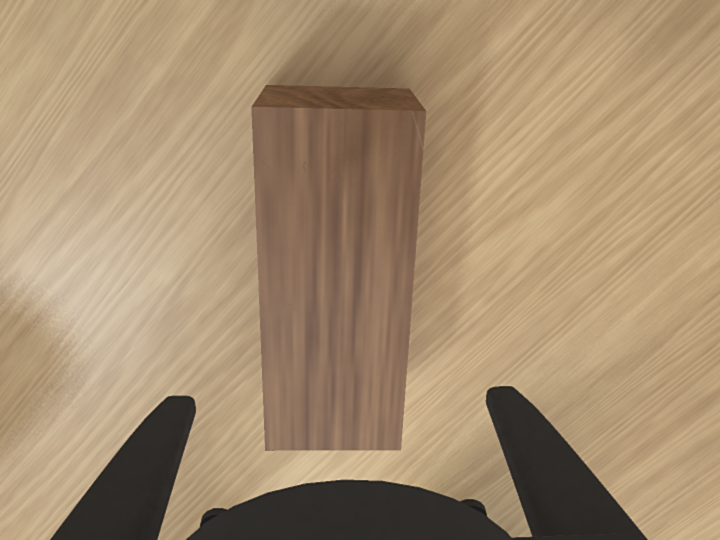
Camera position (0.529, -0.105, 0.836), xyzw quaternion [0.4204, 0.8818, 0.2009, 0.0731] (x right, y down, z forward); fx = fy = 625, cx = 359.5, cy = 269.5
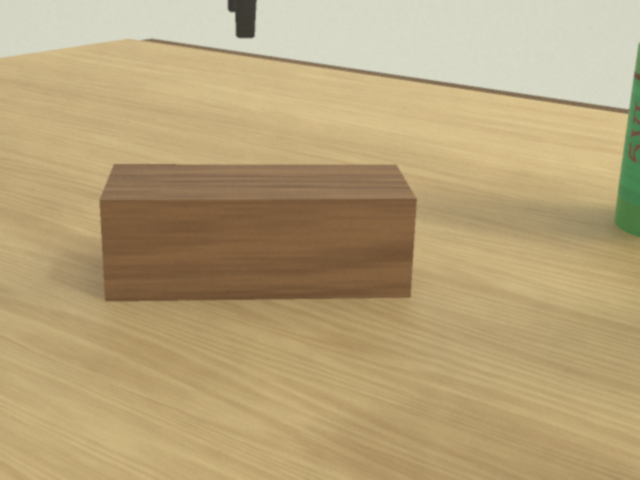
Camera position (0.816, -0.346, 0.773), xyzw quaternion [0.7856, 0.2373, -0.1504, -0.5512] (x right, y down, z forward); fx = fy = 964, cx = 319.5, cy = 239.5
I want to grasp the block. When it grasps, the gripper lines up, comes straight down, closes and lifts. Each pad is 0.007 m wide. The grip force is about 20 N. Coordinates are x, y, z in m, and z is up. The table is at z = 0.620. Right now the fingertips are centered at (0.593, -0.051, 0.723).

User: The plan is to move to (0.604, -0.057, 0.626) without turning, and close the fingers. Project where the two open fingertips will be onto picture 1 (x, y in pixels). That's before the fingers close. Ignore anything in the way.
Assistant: (216, 253) and (392, 249)

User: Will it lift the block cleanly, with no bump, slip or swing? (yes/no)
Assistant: no

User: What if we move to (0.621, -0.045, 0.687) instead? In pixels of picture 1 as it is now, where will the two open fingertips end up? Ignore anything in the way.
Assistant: (183, 404) and (405, 397)

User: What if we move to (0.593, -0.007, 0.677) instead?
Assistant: (348, 386) and (555, 380)

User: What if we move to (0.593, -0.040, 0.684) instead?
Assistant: (257, 340) and (483, 334)
